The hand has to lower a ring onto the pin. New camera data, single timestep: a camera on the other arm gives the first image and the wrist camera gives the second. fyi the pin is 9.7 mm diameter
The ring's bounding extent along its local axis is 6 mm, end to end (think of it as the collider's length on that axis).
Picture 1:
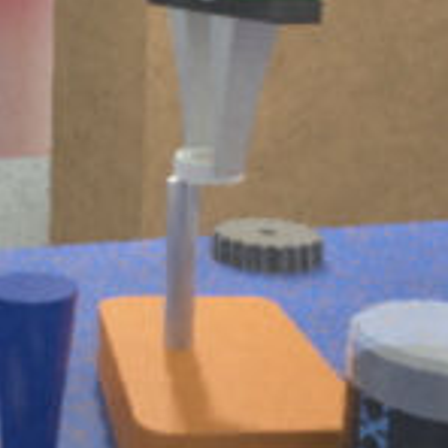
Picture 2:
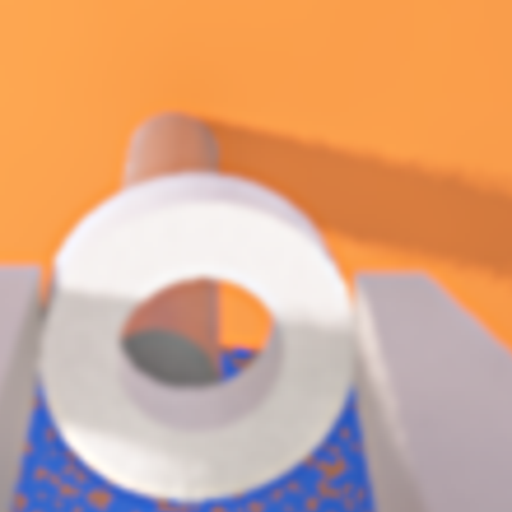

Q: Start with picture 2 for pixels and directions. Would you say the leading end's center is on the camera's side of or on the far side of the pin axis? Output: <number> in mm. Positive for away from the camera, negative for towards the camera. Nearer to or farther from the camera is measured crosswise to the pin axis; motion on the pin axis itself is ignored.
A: -6.9
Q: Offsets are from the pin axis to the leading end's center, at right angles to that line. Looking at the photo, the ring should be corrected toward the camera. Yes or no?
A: No
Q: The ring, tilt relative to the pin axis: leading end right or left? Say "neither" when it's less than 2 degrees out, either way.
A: left
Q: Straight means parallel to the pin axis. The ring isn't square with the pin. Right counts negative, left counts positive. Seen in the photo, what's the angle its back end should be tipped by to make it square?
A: 5°
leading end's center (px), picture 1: (208, 175)
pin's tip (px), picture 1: (184, 179)
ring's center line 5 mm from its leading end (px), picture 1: (209, 159)
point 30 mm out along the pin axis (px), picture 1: (188, 84)
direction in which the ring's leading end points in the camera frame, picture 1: [-0.03, 0.97, 0.23]
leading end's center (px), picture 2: (193, 315)
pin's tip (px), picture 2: (154, 391)
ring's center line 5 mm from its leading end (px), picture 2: (199, 348)
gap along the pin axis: 1.9 mm
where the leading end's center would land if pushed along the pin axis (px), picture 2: (193, 304)
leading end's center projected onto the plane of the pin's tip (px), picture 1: (208, 181)
